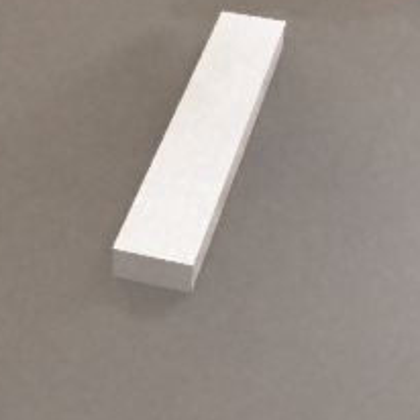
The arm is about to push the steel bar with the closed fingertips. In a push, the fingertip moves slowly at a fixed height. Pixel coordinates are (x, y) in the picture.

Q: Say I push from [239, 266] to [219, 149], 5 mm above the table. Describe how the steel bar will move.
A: It slides, and turns clockwise by about 10° (seen from above).
